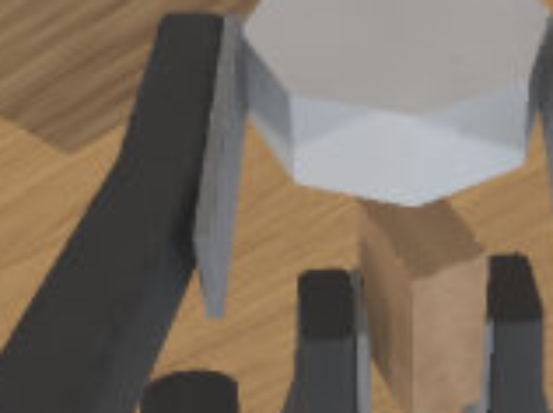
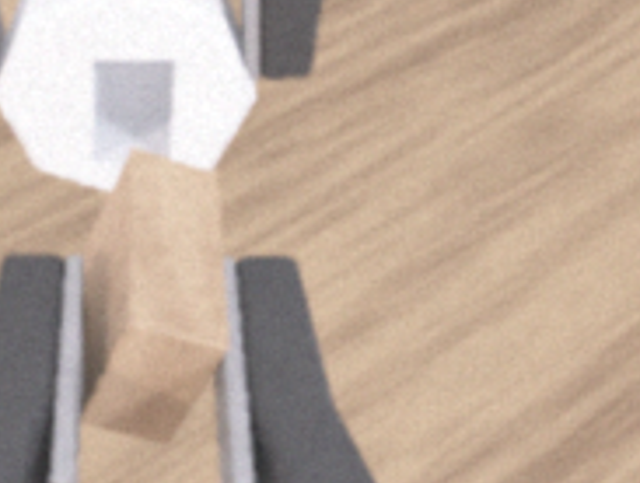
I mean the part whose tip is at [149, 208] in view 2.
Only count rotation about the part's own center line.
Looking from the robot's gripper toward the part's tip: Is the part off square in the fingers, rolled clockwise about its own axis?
yes
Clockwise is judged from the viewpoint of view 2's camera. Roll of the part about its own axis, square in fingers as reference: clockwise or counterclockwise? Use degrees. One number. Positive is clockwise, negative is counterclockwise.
20
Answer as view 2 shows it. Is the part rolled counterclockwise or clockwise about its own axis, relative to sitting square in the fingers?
clockwise
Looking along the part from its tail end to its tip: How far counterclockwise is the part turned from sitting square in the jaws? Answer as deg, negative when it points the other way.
-20
